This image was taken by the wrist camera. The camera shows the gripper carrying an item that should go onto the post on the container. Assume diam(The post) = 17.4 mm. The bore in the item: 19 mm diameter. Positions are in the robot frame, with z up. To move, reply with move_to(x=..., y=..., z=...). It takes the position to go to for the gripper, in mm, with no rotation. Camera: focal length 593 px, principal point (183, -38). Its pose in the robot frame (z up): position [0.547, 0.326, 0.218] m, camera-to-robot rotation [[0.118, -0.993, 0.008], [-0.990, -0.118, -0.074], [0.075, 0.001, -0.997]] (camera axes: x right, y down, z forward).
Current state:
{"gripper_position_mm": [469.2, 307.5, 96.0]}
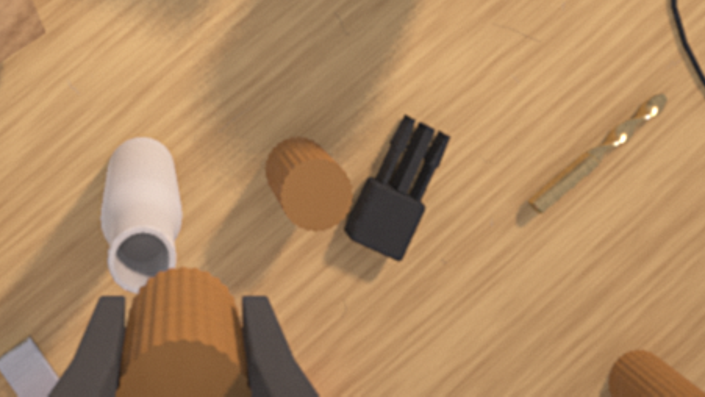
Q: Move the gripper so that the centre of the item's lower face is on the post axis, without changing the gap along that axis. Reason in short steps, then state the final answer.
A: Now at [469.2, 307.5, 96.0]
Move by [1.1, 9.1, 0.0]
x: 469.2 + 1.1 = 470.3
y: 307.5 + 9.1 = 316.6
z: 96.0 + 0.0 = 96.0
Answer: move_to(x=470.3, y=316.6, z=96.0)
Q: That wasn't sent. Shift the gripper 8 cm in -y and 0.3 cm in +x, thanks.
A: move_to(x=472.2, y=227.5, z=96.0)
